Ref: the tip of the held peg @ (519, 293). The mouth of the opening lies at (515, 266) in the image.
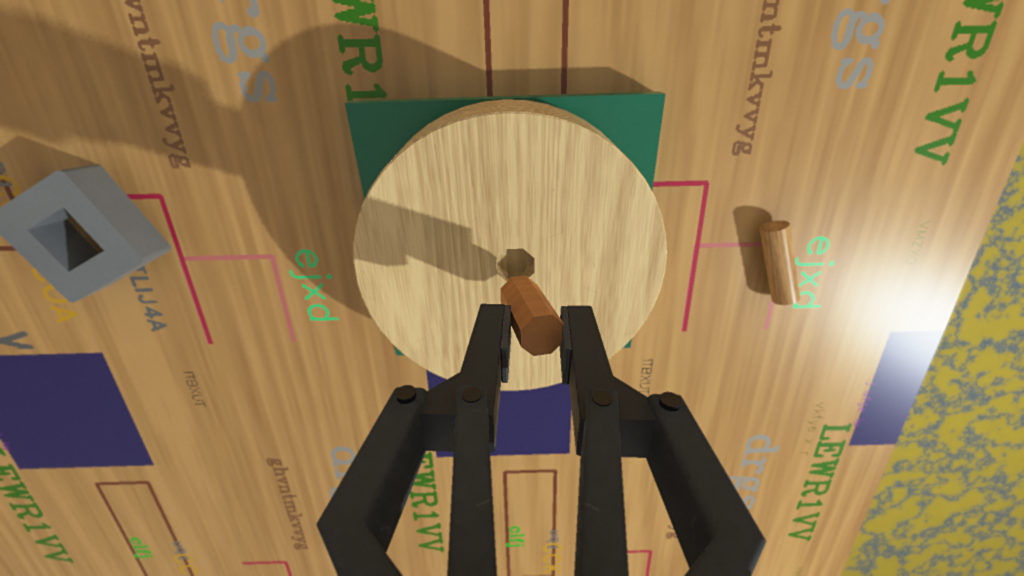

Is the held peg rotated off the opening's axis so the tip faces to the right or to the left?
left
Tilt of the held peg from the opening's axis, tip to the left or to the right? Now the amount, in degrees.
left, 12.2°
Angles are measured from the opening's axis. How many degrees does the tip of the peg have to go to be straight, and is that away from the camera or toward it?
5.1°, toward the camera
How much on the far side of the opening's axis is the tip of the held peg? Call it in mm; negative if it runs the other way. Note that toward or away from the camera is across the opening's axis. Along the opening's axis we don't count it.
5.0
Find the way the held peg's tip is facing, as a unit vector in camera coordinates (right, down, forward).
[-0.23, -0.40, 0.89]
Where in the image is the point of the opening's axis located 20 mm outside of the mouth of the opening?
(517, 294)
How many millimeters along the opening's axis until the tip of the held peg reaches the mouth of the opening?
11.2 mm
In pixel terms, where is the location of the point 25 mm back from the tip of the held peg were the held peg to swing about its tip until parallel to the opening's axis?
(521, 337)
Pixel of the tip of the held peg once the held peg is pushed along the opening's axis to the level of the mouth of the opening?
(518, 278)
